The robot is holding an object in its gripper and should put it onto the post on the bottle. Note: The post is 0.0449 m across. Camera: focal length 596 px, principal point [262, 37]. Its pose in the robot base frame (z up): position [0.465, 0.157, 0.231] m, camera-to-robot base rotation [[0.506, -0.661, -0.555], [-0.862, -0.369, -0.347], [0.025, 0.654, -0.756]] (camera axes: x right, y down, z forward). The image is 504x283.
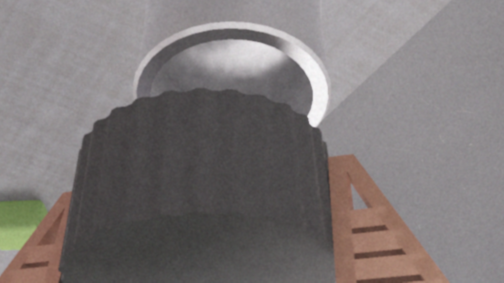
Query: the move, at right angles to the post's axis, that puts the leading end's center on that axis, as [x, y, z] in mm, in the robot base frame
[5.1, -3.5, 0.0]
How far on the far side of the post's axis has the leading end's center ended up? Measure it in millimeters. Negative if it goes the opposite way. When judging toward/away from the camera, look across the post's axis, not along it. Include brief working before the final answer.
Leading end at [205, 162], post at [232, 100]
Gap along the axis ≈ 15.1 mm
Pushed straight on, it lands at [208, 109]
Its miss has a component of 9.0 px away from the camera
Scale that way ≈ 2.99 px/mm
Offset = 9.0 / 2.99 = 3.0 mm
=> 3.0
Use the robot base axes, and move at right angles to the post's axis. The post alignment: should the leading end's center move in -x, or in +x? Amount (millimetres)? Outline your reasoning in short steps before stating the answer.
Move right ≈ 5.4 mm, along [0.44, -0.90, 0.00]
Move away from the camera ≈ -3.0 mm, along [-0.90, -0.44, 0.00]
x: 5.4 × 0.44 + -3.0 × -0.9 = 5.1 mm
=> 5.1 mm +x
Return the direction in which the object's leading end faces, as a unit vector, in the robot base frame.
[0.09, 0.09, -0.99]
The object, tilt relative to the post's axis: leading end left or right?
left
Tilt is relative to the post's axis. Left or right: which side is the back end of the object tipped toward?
Right
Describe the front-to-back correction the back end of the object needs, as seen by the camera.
Leaning toward the camera
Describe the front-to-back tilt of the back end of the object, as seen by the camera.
Leaning away from the camera
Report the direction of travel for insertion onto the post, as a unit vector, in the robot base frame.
[0.00, 0.00, -1.00]
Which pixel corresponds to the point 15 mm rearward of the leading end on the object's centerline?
[204, 230]
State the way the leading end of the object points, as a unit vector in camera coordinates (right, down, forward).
[-0.06, -0.74, 0.67]
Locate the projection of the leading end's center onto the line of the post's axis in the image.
[231, 154]
